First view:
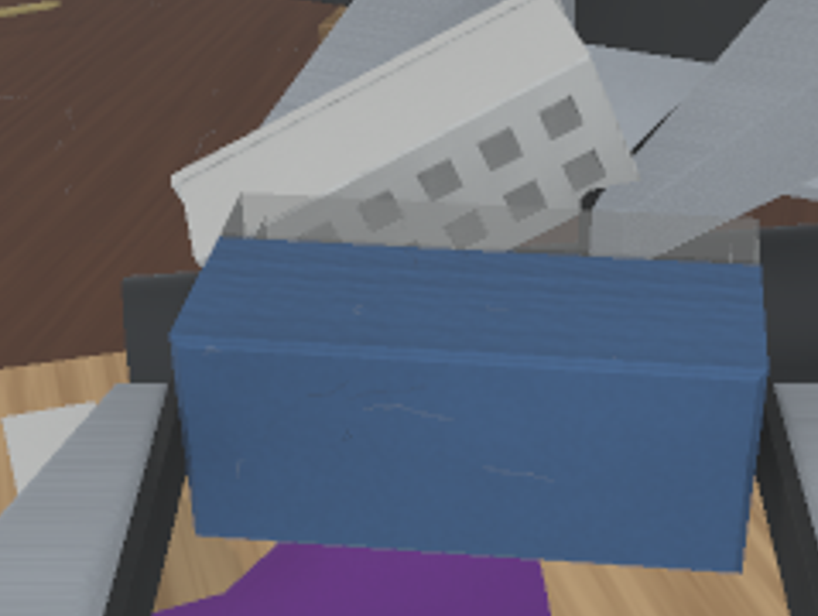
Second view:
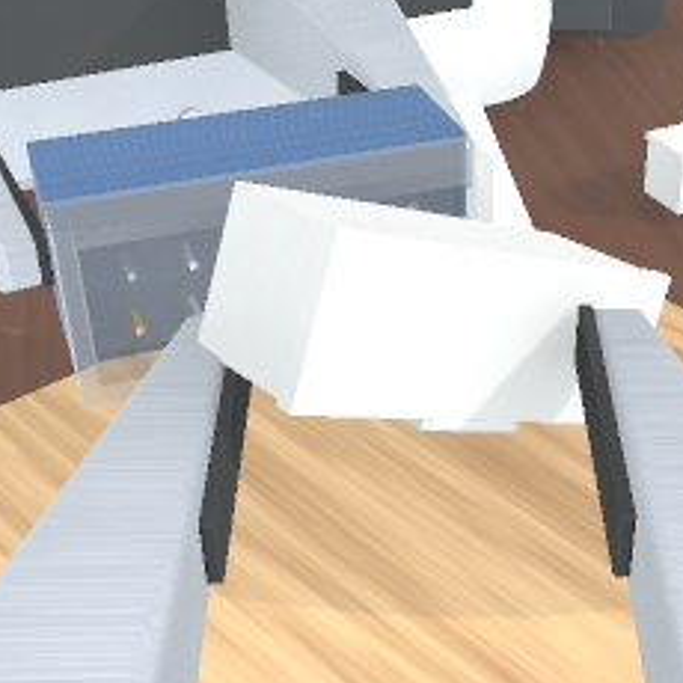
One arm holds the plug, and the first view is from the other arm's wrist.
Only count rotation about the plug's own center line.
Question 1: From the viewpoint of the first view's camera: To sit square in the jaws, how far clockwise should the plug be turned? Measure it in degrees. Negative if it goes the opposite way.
21
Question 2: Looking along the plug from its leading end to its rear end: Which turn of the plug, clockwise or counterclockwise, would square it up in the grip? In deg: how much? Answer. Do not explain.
clockwise, 21°
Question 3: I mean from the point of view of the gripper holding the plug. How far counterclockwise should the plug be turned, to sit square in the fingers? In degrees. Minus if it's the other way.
21
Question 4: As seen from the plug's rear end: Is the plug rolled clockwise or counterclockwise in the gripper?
clockwise
